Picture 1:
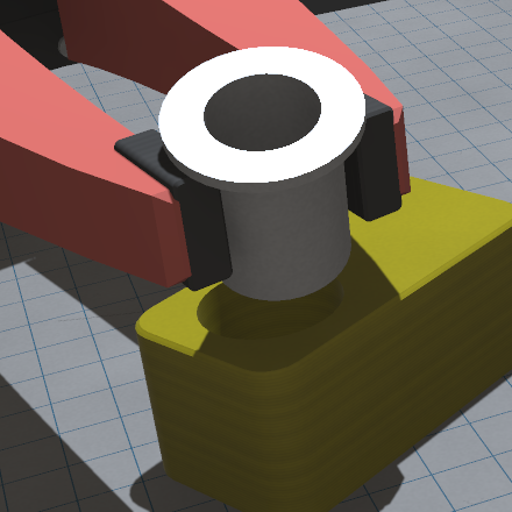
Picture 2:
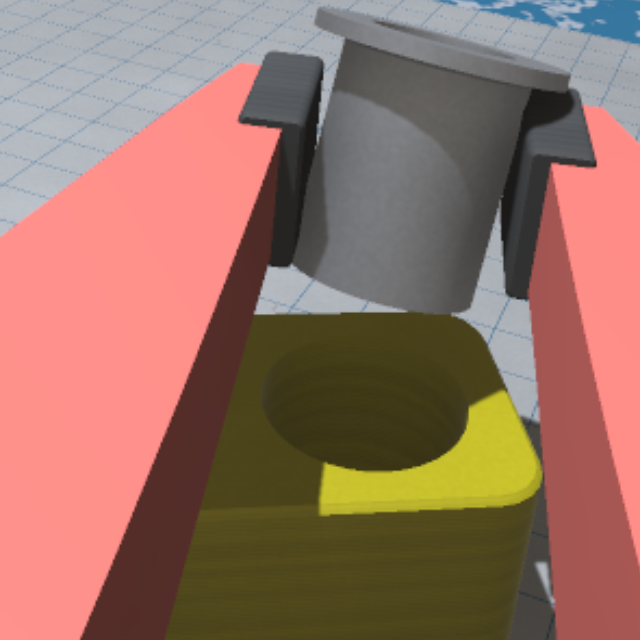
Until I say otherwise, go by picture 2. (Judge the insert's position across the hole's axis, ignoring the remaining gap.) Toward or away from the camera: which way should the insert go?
Toward the camera
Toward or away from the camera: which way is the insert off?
Away from the camera
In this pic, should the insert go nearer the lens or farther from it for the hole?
Nearer
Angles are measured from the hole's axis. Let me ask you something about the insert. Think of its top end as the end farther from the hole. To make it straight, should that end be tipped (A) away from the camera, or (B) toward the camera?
B
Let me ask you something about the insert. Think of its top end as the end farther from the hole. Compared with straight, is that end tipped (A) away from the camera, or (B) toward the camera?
A
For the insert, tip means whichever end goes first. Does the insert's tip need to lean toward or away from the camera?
It needs to lean away from the camera.
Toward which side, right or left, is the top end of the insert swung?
right
